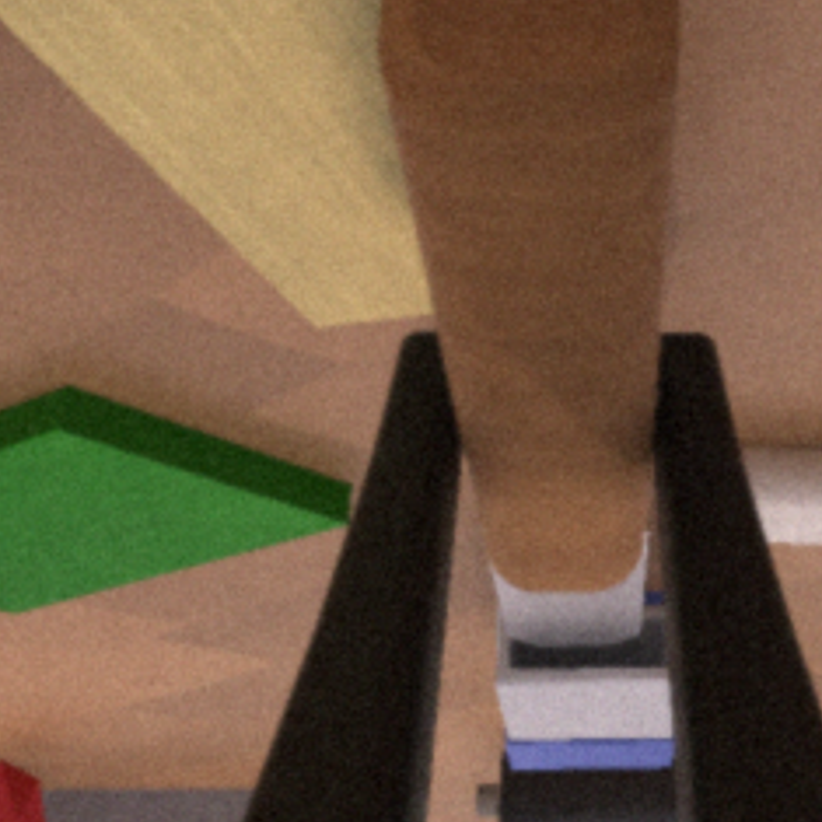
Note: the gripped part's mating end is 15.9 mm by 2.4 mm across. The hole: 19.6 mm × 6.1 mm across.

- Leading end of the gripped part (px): (574, 641)
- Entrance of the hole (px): (588, 643)
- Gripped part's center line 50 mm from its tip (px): (566, 517)
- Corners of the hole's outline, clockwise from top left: (510, 619), (666, 616), (668, 667), (509, 670)
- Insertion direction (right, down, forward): [-0.03, 0.54, 0.84]
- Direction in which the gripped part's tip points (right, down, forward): [-0.03, 0.53, 0.84]
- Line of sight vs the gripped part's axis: 13 deg

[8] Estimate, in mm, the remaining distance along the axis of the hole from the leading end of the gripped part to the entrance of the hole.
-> Unclear when looking along the axis: about 0 to 5 mm. A side view would settle it.
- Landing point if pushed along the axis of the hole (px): (575, 643)

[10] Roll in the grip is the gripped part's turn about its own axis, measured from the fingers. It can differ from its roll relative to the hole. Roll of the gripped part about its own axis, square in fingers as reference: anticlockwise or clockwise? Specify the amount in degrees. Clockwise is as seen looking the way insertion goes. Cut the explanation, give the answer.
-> 0 deg

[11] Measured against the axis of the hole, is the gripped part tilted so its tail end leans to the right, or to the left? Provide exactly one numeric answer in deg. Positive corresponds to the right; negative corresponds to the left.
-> 0

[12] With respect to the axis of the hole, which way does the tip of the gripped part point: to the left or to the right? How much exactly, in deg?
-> 0 deg

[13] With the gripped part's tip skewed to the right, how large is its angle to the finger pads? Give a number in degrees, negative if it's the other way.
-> +2

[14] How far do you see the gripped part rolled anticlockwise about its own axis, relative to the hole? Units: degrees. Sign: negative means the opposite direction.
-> 0

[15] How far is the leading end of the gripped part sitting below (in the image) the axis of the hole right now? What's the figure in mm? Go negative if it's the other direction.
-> +0.1
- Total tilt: 0 deg
